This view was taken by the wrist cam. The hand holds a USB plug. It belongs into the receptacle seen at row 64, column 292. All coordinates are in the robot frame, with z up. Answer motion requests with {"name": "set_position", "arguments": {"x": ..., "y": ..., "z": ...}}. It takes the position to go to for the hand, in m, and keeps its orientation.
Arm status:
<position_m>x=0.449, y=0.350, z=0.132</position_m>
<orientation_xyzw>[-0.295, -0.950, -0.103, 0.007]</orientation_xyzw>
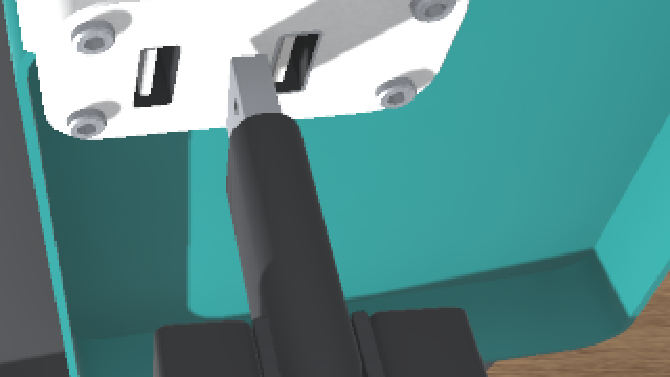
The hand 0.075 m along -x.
{"name": "set_position", "arguments": {"x": 0.374, "y": 0.350, "z": 0.132}}
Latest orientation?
[-0.295, -0.950, -0.103, 0.007]
